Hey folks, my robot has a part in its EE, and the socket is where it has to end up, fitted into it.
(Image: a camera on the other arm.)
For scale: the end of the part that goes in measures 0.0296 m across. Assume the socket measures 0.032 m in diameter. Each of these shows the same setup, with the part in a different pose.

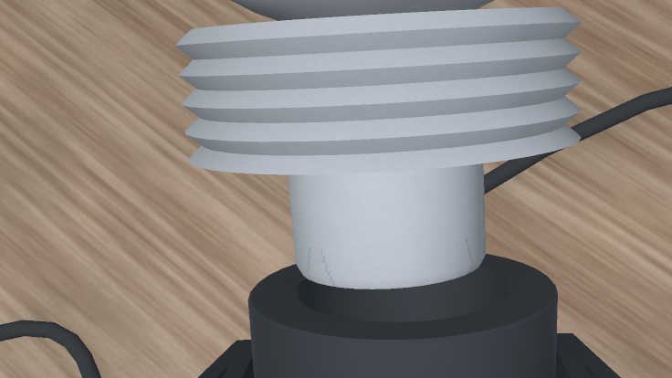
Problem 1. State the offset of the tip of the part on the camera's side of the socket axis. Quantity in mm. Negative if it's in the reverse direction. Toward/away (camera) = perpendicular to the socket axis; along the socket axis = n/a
-5.8
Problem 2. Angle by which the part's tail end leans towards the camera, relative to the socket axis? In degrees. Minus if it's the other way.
-1
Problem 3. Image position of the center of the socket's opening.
(402,286)
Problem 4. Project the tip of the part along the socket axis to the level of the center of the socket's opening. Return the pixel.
(391,275)
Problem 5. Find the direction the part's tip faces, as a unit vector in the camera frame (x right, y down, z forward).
[0.06, 0.96, 0.26]

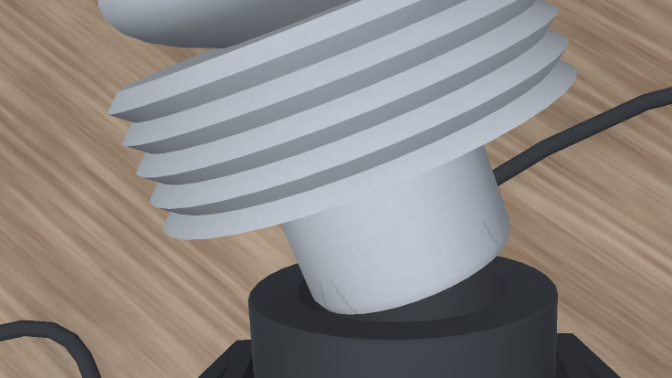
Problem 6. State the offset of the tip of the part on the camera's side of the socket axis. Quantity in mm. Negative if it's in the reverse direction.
6.3
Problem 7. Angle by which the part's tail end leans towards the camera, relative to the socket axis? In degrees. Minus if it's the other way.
4
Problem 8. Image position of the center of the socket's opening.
(402,286)
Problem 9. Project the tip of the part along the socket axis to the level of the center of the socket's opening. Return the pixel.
(413,298)
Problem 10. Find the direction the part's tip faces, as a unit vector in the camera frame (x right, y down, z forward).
[0.35, 0.88, 0.33]

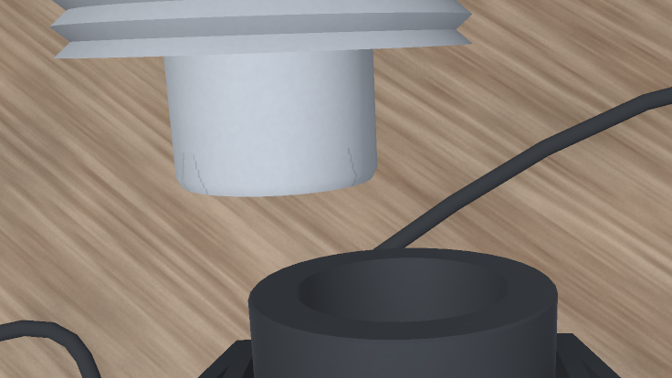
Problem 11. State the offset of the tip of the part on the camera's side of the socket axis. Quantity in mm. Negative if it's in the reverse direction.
-4.5
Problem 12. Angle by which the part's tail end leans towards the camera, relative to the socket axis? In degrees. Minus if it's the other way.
-1
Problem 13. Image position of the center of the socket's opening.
(402,286)
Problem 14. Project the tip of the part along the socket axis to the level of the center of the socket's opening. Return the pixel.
(285,282)
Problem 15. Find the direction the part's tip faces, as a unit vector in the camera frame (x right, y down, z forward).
[0.03, 0.96, 0.27]

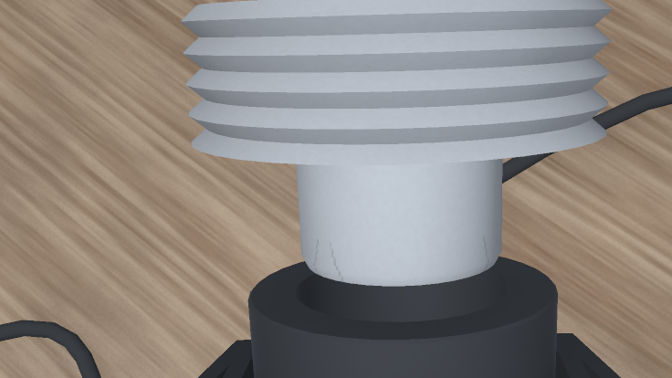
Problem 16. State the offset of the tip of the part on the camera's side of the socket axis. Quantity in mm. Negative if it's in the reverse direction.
0.0
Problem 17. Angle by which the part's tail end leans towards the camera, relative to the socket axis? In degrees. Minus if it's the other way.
0
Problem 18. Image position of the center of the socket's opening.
(402,286)
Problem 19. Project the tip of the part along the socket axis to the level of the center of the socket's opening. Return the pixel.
(402,286)
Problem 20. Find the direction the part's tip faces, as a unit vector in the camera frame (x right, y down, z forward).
[0.03, 0.96, 0.28]

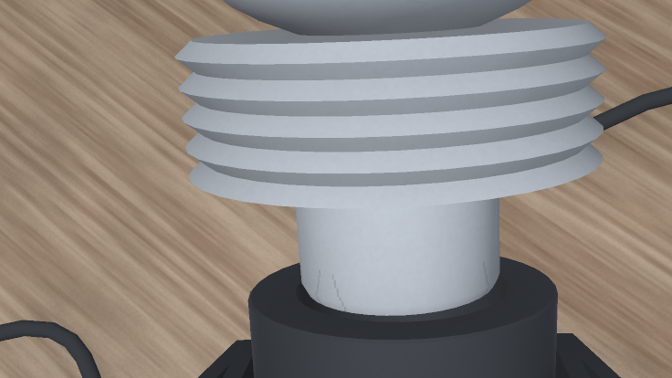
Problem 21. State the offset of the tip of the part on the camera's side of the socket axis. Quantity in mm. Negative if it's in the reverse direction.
-0.1
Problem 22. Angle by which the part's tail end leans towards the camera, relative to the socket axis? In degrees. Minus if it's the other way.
2
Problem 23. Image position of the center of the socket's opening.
(402,286)
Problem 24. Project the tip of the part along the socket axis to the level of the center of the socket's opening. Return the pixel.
(400,286)
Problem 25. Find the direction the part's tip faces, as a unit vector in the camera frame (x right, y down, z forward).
[0.05, 0.95, 0.32]
